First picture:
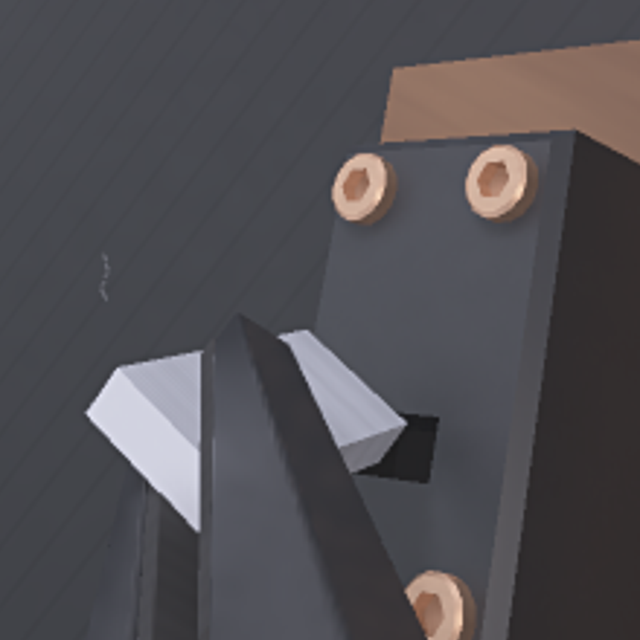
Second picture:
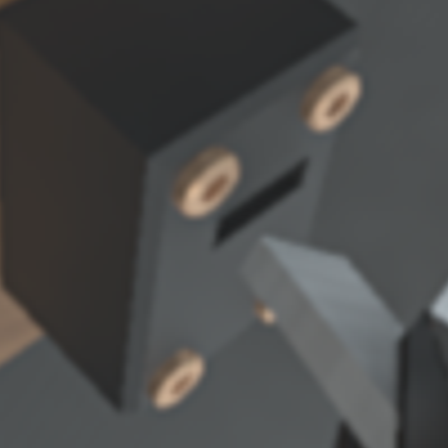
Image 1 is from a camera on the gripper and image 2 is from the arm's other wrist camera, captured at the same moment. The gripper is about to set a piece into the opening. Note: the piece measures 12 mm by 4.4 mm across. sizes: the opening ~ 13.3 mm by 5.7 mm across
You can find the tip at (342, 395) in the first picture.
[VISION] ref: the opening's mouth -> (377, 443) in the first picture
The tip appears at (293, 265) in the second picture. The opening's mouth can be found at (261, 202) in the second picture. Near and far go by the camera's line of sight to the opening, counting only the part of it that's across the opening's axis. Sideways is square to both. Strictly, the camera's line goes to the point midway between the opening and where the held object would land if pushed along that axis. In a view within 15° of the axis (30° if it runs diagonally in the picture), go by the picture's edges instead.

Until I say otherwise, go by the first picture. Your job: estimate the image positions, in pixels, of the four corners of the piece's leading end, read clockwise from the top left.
(306, 329), (407, 423), (378, 462), (280, 367)

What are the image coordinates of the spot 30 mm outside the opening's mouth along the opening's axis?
(122, 365)

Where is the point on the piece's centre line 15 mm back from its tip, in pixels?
(257, 419)

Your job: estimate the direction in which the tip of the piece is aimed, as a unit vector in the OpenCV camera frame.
[0.51, 0.09, 0.85]

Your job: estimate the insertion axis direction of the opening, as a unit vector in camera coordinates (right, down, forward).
[0.73, 0.37, 0.58]

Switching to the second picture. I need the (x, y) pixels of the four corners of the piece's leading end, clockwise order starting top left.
(261, 236), (345, 259), (324, 291), (239, 271)

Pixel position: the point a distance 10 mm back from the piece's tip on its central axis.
(339, 323)

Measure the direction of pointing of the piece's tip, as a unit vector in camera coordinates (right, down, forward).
[-0.51, -0.46, 0.73]

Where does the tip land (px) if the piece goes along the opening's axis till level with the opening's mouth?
(249, 224)

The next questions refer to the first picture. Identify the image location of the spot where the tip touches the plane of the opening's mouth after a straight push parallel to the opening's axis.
(393, 411)

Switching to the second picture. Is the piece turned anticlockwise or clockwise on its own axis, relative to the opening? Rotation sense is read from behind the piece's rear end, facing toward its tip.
Clockwise

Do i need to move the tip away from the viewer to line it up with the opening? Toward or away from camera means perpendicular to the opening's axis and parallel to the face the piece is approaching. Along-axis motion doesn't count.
No

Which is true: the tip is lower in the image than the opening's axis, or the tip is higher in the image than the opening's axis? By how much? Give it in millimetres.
Lower, 2.5 mm

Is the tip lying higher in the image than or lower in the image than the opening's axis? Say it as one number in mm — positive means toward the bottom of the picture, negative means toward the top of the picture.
2.5

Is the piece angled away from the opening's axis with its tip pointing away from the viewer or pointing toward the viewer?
Away

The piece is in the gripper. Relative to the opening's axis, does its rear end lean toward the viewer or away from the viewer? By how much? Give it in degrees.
Toward, 25 deg

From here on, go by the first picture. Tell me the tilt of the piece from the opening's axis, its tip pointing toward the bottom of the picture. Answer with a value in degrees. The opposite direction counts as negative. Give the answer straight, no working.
-15
